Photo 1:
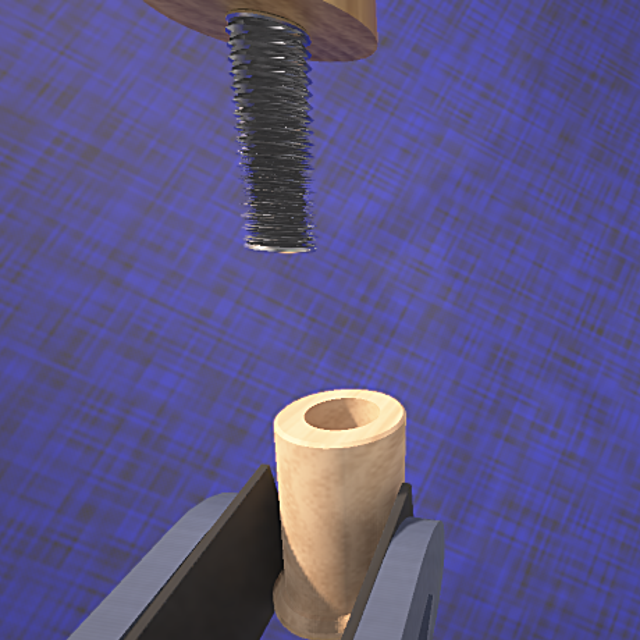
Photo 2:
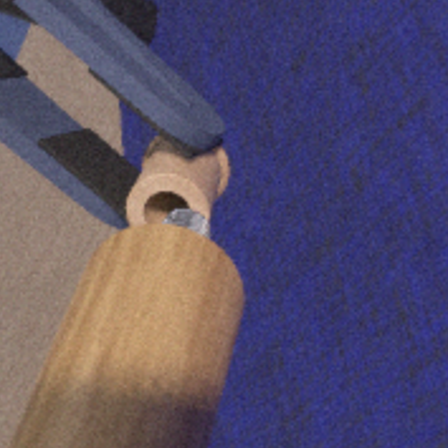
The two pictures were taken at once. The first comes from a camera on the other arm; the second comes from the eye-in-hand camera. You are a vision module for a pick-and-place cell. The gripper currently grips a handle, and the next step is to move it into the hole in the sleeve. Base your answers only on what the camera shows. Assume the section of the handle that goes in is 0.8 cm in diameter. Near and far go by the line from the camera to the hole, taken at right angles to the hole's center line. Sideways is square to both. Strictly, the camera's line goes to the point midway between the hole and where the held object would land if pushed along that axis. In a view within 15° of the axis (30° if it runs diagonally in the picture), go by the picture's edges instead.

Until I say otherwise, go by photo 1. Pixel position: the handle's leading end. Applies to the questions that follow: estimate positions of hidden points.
(282, 249)
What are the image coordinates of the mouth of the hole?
(343, 412)
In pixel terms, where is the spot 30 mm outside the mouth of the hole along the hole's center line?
(337, 155)
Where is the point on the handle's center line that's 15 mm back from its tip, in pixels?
(274, 109)
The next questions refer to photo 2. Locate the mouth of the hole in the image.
(167, 213)
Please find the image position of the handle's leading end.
(186, 230)
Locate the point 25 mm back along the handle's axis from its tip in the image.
(160, 305)
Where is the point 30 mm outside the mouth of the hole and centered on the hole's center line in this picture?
(136, 288)
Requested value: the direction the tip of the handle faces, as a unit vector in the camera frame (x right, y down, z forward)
[-0.02, -0.42, 0.90]
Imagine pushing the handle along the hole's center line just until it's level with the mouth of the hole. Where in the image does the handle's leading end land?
(200, 188)
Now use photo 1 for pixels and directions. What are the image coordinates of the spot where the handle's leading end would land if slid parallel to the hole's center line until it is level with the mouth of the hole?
(290, 399)
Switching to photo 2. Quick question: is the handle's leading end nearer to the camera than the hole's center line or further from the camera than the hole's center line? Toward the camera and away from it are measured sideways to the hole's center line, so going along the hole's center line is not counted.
Nearer
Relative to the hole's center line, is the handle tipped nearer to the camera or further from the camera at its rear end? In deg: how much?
0°
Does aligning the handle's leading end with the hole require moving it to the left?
Yes
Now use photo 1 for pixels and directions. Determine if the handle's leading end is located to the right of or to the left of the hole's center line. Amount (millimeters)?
6.1 mm left
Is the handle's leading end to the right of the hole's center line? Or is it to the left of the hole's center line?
Left
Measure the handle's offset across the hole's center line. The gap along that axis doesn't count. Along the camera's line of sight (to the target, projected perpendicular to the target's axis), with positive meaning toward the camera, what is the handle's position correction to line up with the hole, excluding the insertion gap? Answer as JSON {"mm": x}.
{"mm": 5.4}
